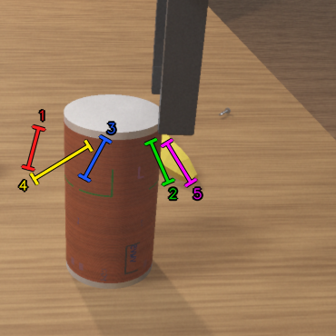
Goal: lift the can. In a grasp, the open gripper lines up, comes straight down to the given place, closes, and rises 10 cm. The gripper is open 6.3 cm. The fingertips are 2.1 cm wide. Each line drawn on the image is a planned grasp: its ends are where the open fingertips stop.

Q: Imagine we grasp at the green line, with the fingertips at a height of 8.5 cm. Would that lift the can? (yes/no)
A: no
